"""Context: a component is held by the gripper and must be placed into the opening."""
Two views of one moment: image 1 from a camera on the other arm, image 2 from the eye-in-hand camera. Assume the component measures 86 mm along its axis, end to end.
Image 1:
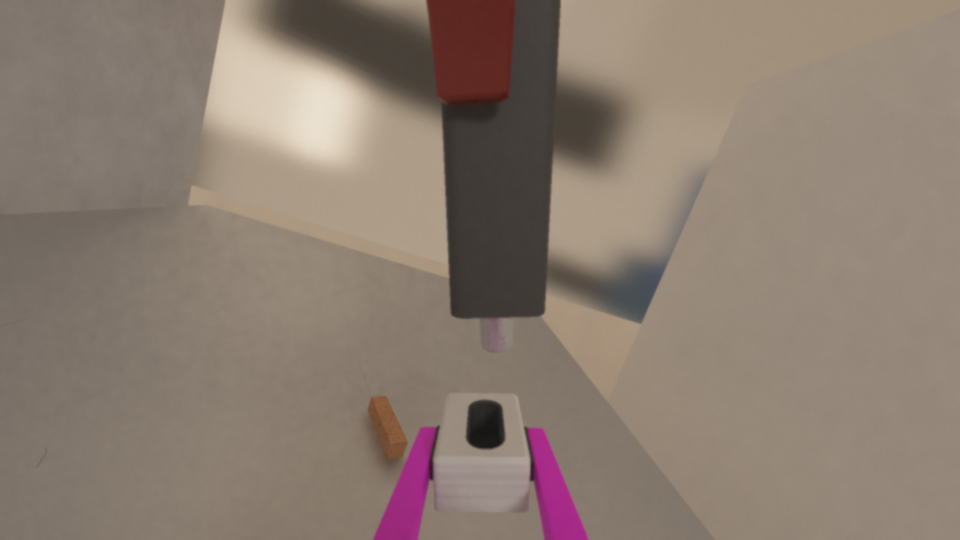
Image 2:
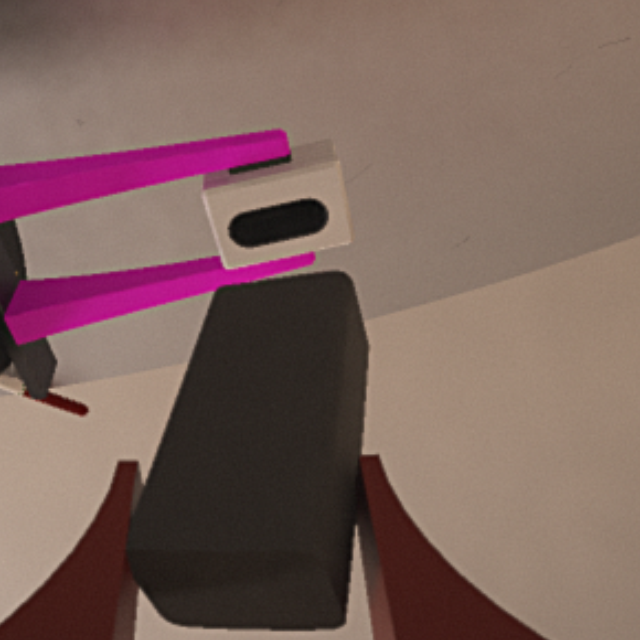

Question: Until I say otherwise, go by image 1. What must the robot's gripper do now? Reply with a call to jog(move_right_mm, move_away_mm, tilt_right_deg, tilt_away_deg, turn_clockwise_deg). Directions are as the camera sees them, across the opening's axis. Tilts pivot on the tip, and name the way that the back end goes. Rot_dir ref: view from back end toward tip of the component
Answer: jog(-2.7, -3.0, 1, 11, 2)

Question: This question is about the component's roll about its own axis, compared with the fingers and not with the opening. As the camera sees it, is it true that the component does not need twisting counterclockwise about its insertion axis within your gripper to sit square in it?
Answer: Yes

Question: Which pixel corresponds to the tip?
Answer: (494, 332)

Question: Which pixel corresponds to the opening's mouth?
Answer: (485, 421)

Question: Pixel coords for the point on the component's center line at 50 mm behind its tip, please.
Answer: (494, 172)

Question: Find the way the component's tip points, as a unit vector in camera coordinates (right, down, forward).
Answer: [0.01, 0.95, 0.32]

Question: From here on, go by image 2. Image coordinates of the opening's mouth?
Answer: (278, 223)

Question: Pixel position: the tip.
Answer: (298, 289)

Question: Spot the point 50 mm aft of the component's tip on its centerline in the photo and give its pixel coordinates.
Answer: (268, 439)

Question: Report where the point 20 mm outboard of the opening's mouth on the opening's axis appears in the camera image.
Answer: (282, 262)

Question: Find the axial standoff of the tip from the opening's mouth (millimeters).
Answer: 29.3 mm

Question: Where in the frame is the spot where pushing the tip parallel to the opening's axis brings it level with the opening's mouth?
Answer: (290, 229)

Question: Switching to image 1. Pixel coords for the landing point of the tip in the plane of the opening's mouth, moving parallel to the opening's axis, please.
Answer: (493, 416)

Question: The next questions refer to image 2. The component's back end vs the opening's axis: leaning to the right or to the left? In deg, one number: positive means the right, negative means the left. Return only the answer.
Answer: -11

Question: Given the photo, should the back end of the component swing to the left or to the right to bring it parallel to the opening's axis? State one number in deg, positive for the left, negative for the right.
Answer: -11
